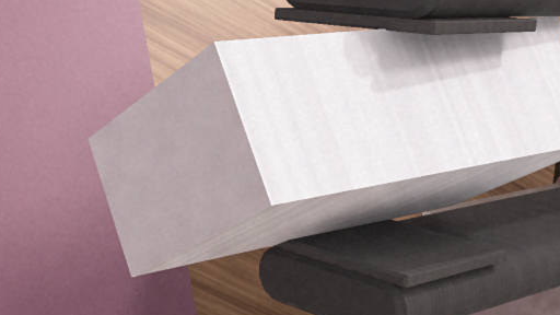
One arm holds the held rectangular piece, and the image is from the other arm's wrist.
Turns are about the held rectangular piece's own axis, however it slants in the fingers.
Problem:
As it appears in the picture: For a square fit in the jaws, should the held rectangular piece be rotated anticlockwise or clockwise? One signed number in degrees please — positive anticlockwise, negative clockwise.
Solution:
-31

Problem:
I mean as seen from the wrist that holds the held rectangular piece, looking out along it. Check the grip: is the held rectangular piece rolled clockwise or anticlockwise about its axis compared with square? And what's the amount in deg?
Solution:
clockwise, 31°

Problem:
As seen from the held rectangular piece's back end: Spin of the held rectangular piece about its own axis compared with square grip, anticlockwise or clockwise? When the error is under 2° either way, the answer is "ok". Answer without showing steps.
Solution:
clockwise

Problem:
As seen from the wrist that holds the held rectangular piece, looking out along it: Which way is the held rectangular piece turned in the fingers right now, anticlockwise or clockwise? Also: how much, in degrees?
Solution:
clockwise, 31°
